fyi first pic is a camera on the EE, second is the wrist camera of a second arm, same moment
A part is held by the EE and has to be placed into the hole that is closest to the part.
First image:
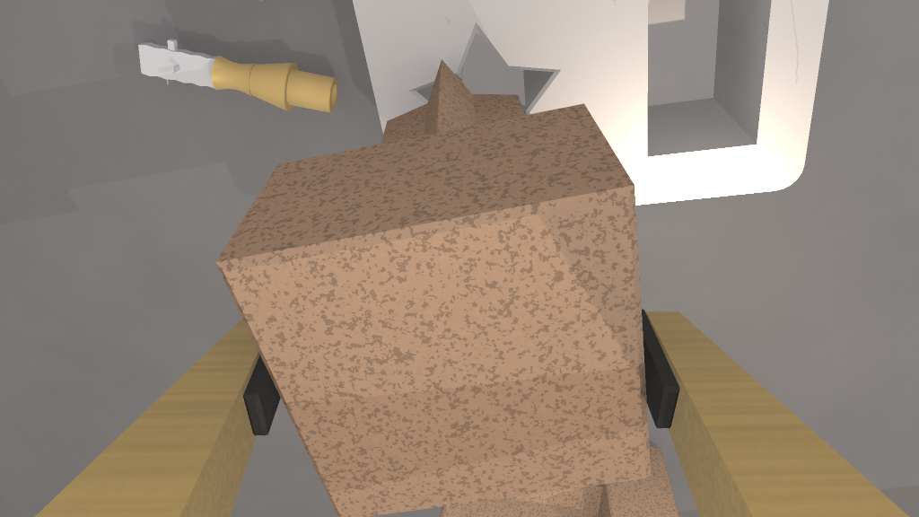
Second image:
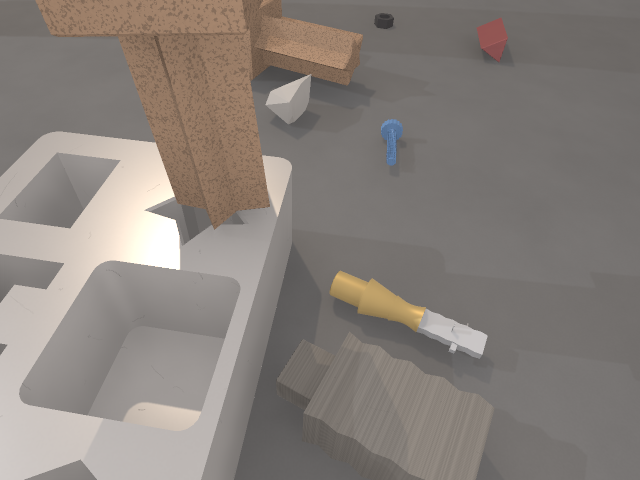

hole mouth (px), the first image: [486, 104]
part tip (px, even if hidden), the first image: [456, 127]
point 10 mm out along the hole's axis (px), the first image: [485, 116]
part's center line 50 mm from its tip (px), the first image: [457, 203]
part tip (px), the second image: [227, 197]
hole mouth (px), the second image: [201, 205]
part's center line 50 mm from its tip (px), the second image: [198, 81]
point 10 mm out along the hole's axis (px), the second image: [197, 186]
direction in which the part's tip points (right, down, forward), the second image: [0.06, 0.70, 0.72]
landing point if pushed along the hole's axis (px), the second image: [227, 200]
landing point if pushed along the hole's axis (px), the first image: [456, 125]

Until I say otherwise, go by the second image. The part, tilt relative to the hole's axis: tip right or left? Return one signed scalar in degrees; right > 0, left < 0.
4

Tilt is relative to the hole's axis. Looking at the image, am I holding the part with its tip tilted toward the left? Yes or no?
No

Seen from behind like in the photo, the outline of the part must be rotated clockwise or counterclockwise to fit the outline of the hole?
clockwise

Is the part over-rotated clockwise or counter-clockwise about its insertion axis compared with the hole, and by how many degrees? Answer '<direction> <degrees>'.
counter-clockwise 3

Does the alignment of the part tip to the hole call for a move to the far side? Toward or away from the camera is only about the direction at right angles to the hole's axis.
no

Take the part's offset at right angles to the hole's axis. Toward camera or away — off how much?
0.7 mm away from the camera.

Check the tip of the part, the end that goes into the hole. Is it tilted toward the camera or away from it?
Toward the camera

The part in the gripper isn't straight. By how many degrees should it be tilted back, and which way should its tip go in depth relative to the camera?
2°, tip away from the camera
